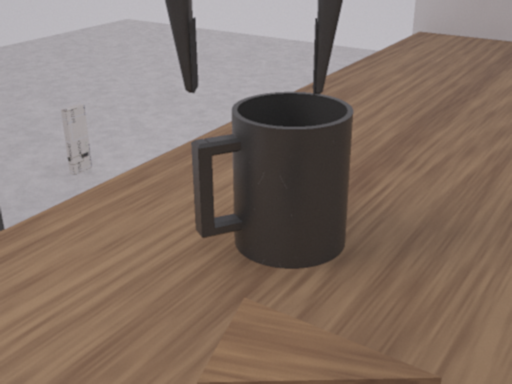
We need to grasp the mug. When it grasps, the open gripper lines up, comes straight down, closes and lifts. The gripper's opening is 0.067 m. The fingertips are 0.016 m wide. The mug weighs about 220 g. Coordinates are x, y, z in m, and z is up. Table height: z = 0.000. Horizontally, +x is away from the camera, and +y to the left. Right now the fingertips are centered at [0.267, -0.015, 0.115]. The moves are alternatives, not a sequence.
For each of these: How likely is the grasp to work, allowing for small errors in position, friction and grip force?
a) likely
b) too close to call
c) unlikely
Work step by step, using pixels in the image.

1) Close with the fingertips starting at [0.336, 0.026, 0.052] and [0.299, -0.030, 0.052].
Open fingertips: [197, 148] and [277, 168]
Their height above the table: 0.052 m
Way in: clear.
The fingers overlap it by 0.042 m from their tips.
Width at the pads: 0.004 m
Once gripped, the pads press on it head-on.
Weight: about 220 g
Center of mass: [282, 187], 0.033 m horizontally from the middle of where it's gripped
The pads can hold that.
Answer: a

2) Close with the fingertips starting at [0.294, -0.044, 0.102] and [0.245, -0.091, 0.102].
Open fingertips: [301, 97] and [390, 122]
Their height above the table: 0.102 m
Way in: clear.
Between the pads: nothing. They close 0.008 m short of it.
Answer: c

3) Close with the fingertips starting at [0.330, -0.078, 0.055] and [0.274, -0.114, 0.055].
Open fingertips: [343, 147] and [413, 180]
Their height above the table: 0.055 m
Way in: clear.
Between the pads: nothing. They close 0.005 m to the side of it.
Answer: c

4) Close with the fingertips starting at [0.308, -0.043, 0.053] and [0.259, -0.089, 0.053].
Open fingertips: [296, 161] and [377, 192]
Their height above the table: 0.053 m
Way in: clear.
The fingers overlap it by 0.041 m from their tips.
Width at the pads: 0.008 m
Once gripped, the pads press on it head-on.
Weight: about 220 g
Center of mass: [282, 187], 0.040 m horizontally from the middle of where it's gripped
The pads can hold that.
Answer: a

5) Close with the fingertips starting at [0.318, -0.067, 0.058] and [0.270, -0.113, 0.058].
Open fingertips: [329, 149] and [413, 178]
Their height above the table: 0.058 m
Way in: a finger hits the mug at [331, 99].
Answer: c

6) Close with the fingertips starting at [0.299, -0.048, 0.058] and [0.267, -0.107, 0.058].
Open fingertips: [304, 160] and [404, 179]
Their height above the table: 0.058 m
Way in: clear.
The fingers overlap it by 0.036 m from their tips.
Width at the pads: 0.005 m
Once gripped, the pads press on it head-on.
Weight: about 220 g
Center of mass: [282, 187], 0.041 m horizontally from the middle of where it's gripped
The pads can hold that.
Answer: a
